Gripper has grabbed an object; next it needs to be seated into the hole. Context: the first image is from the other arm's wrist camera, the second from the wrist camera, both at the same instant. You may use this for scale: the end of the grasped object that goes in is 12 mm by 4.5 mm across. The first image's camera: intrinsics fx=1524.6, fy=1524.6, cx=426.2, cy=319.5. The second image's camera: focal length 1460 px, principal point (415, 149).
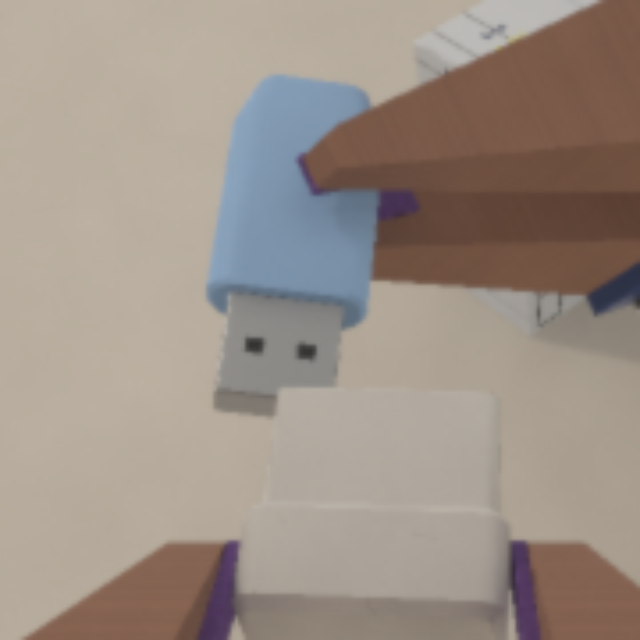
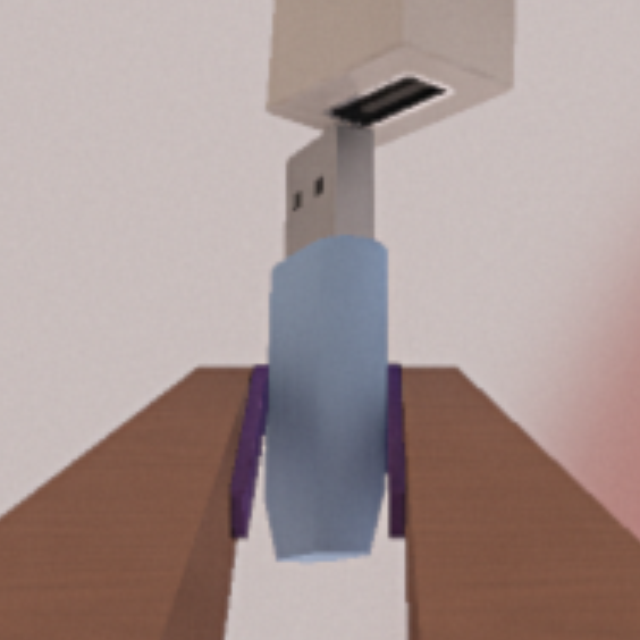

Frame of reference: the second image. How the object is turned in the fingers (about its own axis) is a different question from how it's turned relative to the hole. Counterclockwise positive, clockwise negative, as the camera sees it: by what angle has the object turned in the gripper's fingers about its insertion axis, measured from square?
-27.2°
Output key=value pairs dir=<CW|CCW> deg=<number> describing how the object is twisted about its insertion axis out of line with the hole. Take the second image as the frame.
dir=CCW deg=11.2
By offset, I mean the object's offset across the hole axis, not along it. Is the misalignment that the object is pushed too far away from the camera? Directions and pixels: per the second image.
Yes
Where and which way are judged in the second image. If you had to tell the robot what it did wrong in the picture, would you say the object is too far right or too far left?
I'd say it's too far left.
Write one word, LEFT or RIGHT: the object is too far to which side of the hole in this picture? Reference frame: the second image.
LEFT
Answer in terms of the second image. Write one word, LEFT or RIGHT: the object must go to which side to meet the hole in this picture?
RIGHT
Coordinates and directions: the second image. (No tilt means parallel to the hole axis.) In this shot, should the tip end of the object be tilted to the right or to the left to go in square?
It should be tilted to the right.
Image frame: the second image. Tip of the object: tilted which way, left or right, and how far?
2.2° to the left
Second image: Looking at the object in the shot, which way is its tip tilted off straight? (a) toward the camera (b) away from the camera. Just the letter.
a
